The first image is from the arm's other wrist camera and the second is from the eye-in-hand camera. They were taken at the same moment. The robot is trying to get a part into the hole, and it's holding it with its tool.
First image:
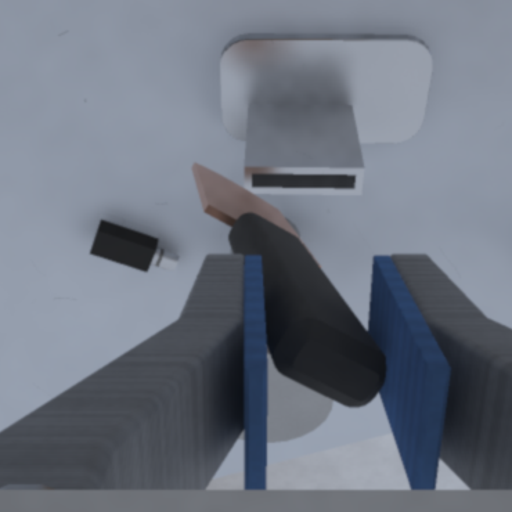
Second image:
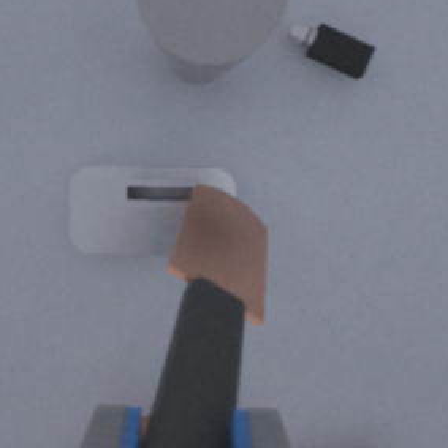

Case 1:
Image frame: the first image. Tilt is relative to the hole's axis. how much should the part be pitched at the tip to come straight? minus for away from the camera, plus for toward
+21°

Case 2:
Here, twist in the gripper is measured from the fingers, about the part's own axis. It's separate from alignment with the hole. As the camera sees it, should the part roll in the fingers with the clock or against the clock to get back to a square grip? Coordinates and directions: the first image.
against the clock

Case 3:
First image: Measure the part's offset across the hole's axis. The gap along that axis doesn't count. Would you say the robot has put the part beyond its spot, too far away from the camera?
No

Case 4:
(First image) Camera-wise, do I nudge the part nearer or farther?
farther

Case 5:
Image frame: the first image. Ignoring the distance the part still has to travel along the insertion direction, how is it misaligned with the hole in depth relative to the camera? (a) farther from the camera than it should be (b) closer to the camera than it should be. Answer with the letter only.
b

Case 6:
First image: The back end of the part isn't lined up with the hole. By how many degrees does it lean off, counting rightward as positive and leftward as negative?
+9°

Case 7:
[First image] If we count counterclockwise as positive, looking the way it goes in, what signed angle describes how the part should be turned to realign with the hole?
32°

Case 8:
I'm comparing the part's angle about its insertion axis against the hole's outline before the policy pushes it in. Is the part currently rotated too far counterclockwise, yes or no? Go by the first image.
No.

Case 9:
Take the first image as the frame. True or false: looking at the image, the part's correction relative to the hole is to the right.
True
